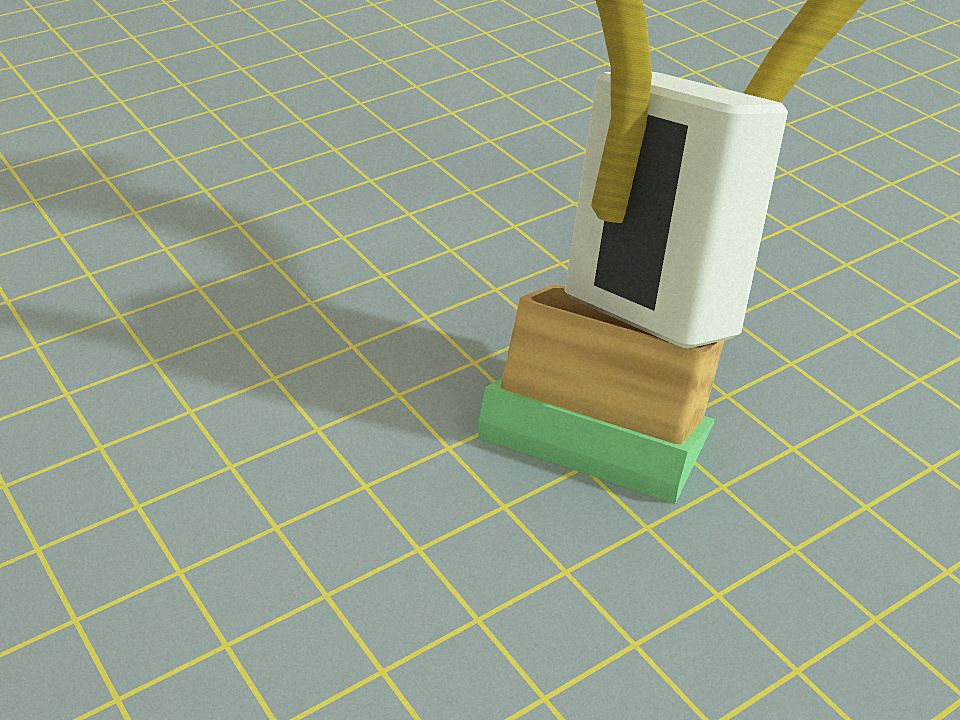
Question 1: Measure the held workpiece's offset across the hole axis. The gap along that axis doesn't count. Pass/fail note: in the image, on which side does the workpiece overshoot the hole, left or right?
Right
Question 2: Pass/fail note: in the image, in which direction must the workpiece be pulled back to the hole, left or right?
Left
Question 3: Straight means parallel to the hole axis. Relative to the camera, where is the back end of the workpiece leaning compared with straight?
Toward the camera
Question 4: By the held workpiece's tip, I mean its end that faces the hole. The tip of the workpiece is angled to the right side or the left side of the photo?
It is angled to the right side.
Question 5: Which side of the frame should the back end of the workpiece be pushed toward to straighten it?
Right
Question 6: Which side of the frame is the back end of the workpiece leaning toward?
Left
